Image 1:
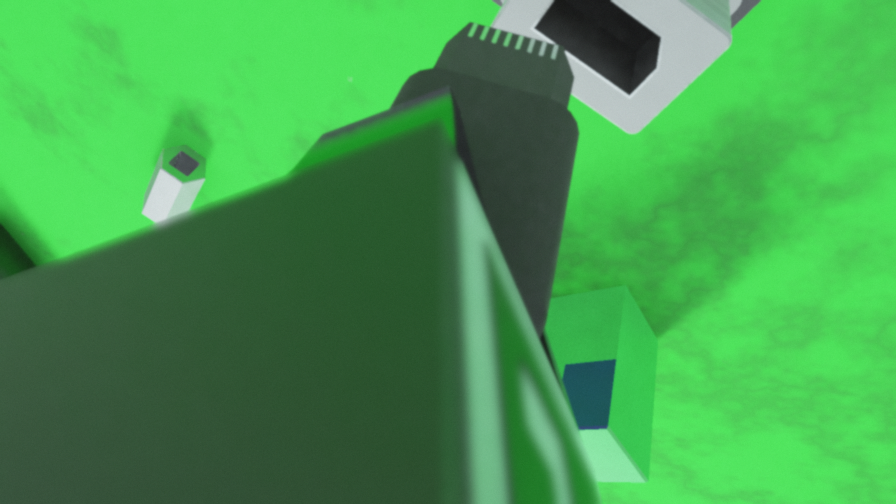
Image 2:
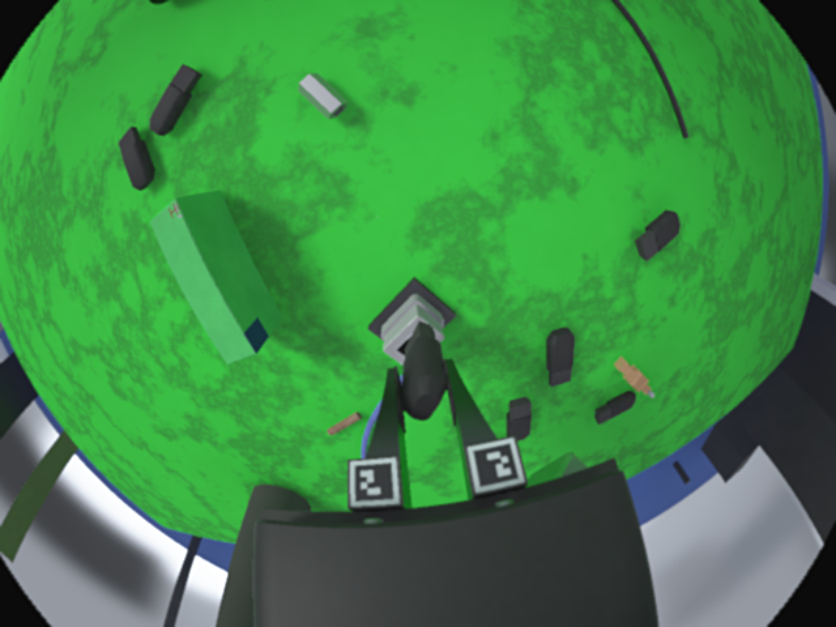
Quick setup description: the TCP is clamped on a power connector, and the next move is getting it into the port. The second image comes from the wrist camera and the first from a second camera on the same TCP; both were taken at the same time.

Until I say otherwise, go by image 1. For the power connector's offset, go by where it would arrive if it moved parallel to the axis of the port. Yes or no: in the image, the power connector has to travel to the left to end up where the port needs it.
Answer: No
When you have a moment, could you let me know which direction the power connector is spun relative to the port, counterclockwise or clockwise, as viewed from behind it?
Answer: Counterclockwise
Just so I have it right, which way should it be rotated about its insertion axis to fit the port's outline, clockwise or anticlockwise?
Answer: Clockwise
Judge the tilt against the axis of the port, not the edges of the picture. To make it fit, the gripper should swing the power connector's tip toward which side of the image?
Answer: Right
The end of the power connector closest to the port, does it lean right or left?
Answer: It leans left.
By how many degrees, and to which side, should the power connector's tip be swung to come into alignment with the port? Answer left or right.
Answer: 3 degrees, right
